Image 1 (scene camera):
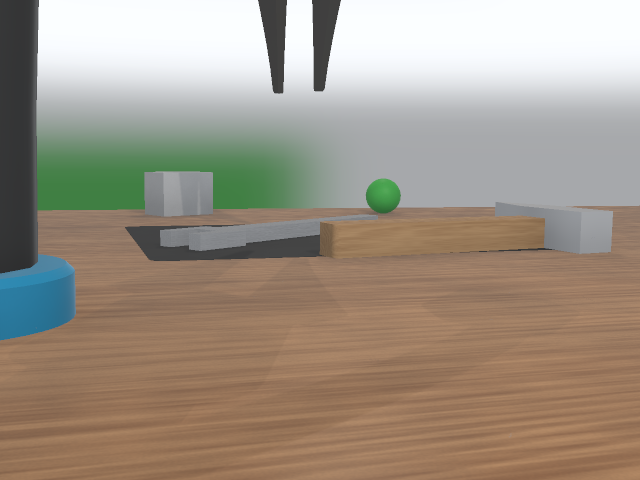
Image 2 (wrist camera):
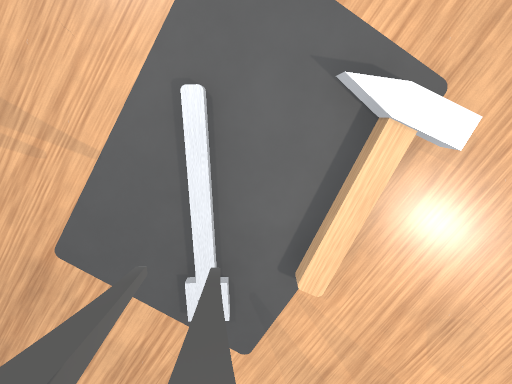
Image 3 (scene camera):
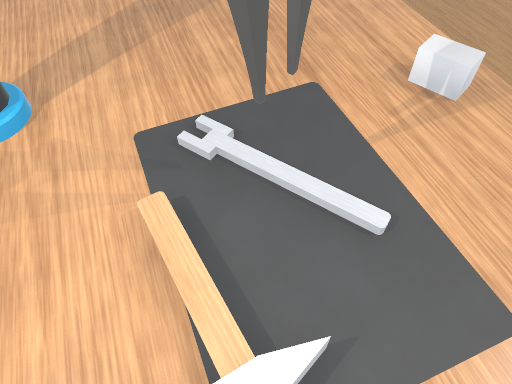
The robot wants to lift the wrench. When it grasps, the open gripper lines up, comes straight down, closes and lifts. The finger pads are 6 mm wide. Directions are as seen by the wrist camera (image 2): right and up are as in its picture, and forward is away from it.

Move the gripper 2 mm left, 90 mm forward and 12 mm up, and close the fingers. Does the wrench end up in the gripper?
No.

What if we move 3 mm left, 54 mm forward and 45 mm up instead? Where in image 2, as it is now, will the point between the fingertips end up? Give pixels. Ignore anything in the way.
[194, 191]

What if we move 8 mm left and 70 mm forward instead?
[192, 247]
